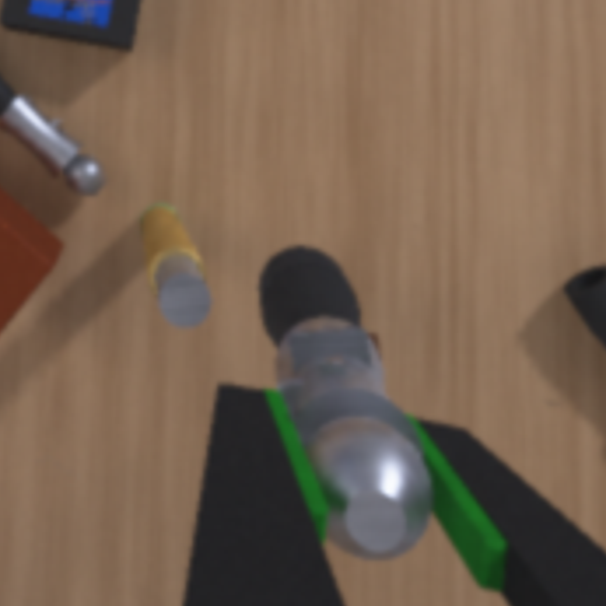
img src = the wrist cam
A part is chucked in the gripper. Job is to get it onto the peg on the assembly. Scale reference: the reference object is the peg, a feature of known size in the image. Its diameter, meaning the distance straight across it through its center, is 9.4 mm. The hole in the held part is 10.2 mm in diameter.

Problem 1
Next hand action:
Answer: Tilt the part's rear end 7° right and 5° up in the image, pivoting on its leading end. Move the part 20.8 mm left and 2.2 mm down in the image. Then guide it straight on.
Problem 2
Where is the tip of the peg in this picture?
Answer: (185, 300)
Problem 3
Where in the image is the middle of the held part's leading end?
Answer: (303, 290)
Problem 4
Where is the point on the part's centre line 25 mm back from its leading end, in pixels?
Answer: (318, 338)
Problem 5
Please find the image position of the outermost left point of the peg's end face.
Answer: (158, 300)
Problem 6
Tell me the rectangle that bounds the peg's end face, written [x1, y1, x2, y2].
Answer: [158, 273, 211, 328]
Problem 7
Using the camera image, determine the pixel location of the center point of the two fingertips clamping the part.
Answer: (334, 418)
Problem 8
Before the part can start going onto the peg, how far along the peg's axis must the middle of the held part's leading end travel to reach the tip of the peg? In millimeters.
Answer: Unclear from nearly end-on: probably 0 to 12 mm. A look from the side would settle it.
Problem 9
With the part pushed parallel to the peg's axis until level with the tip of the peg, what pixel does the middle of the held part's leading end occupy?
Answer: (301, 289)
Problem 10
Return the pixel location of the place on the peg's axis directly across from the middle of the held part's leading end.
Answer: (185, 302)
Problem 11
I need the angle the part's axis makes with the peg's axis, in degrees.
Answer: 8
